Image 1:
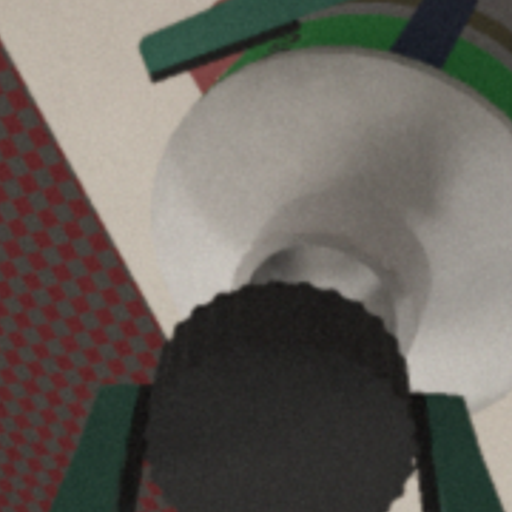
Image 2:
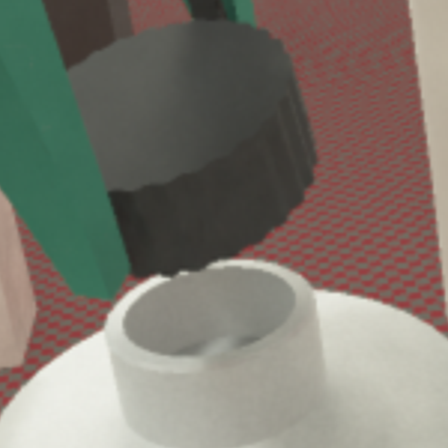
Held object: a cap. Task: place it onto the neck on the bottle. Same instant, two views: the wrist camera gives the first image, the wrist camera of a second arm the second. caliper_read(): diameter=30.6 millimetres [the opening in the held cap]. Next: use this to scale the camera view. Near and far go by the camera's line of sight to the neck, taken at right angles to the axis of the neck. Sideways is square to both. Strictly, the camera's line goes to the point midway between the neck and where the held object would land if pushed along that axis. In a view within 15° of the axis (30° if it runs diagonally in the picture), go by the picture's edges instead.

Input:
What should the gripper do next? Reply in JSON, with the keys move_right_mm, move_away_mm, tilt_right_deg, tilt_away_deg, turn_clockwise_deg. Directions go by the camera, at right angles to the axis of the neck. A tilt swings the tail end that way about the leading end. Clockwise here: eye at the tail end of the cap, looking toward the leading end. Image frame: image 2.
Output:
{"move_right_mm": -0.2, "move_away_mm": 0.3, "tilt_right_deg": 9, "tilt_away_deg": 15, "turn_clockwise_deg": 0}
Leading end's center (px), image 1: (282, 386)
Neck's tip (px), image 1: (320, 314)
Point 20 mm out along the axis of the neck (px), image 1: (279, 391)
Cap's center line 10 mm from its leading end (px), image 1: (281, 433)
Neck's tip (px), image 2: (208, 308)
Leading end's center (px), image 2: (186, 181)
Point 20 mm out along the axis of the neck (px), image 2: (184, 176)
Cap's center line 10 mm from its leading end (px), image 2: (163, 122)
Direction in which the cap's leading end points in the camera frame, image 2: [0.29, 0.78, 0.56]
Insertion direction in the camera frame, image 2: [0.17, 0.93, 0.33]
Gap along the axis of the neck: 19.3 mm
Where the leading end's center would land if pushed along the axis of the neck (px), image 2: (210, 309)
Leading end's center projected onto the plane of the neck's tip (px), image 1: (320, 312)
